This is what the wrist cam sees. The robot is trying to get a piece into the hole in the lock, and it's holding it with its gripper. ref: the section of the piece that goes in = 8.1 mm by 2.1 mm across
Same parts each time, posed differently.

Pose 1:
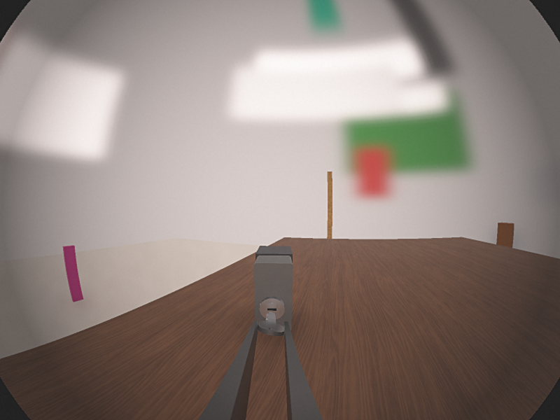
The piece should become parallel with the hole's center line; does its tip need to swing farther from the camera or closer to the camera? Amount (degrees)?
Closer, 12°

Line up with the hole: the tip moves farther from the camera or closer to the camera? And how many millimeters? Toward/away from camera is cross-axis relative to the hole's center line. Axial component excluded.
Closer, 0.2 mm

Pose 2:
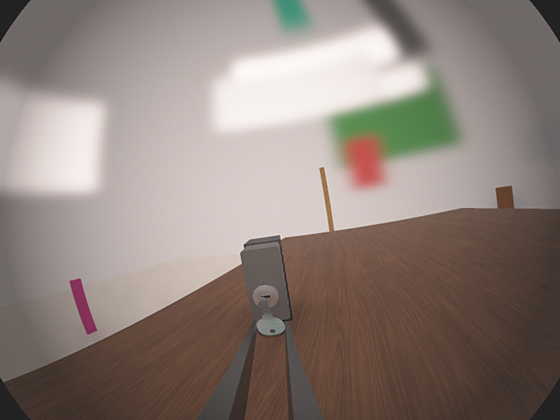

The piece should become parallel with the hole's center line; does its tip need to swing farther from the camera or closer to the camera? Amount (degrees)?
Farther, 9°

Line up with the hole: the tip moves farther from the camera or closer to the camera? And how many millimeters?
Farther, 0.5 mm

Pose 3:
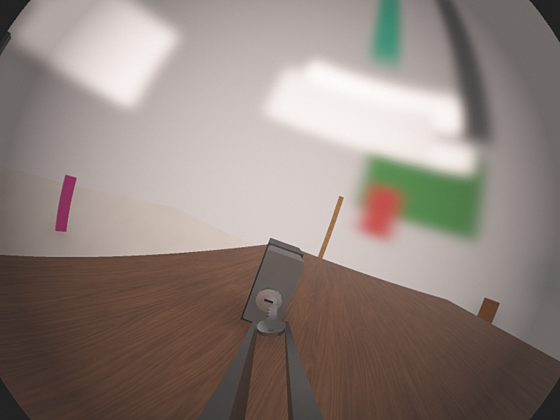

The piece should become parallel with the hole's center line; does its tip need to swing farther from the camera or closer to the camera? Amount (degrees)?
0°

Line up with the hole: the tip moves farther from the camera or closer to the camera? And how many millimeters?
Closer, 3.0 mm

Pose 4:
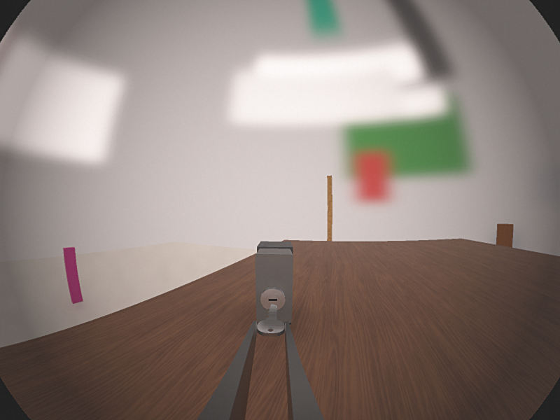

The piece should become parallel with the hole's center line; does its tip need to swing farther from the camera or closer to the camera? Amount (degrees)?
0°

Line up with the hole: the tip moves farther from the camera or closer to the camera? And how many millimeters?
0.0 mm
